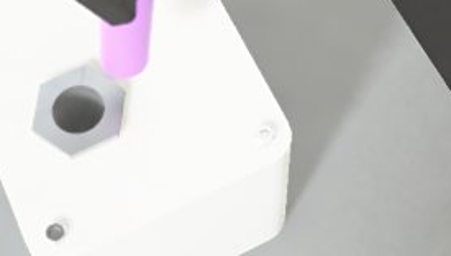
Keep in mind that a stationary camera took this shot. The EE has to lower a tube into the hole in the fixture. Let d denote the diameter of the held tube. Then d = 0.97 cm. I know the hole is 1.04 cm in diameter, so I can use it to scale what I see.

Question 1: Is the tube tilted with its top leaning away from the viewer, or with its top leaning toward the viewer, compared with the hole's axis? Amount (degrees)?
2.1° toward
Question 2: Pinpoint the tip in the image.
[124, 55]
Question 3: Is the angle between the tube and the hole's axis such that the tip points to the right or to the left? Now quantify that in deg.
6.3° left
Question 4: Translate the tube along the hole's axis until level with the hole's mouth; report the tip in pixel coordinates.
[129, 80]
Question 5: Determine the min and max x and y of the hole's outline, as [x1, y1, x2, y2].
[51, 85, 104, 133]
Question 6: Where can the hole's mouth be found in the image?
[78, 109]
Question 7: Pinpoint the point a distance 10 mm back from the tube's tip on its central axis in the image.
[125, 31]
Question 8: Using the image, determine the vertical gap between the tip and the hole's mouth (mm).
10.8
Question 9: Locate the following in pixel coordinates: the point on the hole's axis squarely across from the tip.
[70, 85]
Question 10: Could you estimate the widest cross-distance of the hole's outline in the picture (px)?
54
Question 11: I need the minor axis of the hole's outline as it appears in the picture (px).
47
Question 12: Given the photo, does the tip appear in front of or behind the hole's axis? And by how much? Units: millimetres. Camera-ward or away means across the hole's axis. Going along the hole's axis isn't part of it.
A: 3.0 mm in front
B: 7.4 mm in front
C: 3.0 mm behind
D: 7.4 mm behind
C
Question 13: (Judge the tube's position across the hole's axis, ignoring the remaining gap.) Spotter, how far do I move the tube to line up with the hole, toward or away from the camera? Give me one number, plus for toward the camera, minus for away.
+3.0 mm
